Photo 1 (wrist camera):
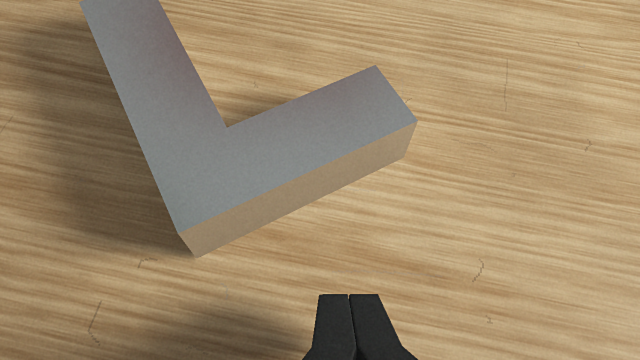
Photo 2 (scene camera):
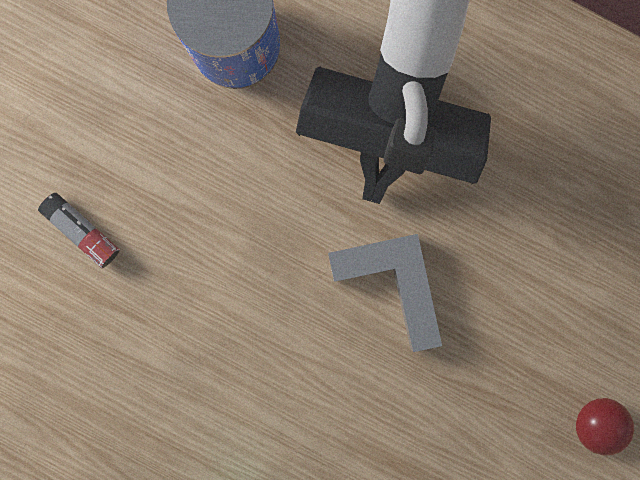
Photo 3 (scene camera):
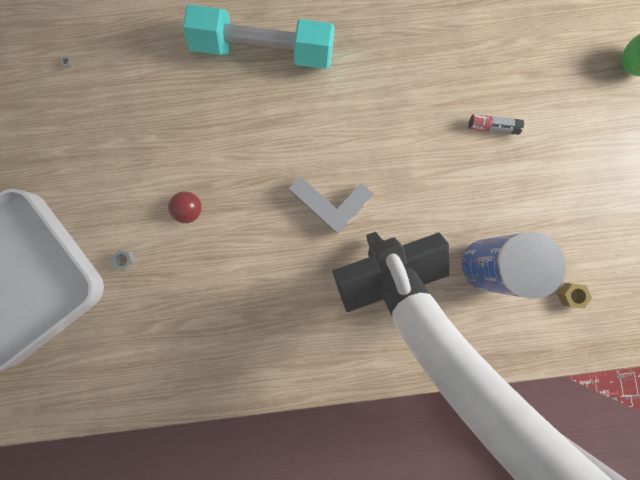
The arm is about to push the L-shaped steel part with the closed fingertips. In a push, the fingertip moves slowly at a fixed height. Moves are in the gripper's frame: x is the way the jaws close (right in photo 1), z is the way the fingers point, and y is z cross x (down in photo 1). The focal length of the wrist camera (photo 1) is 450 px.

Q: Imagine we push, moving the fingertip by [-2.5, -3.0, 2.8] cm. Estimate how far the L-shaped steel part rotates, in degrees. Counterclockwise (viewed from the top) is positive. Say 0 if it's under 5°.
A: 0

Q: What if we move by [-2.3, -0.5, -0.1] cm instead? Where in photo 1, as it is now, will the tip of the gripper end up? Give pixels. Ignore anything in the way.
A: [254, 307]

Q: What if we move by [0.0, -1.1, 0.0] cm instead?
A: [349, 283]

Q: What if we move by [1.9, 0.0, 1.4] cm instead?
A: [412, 292]
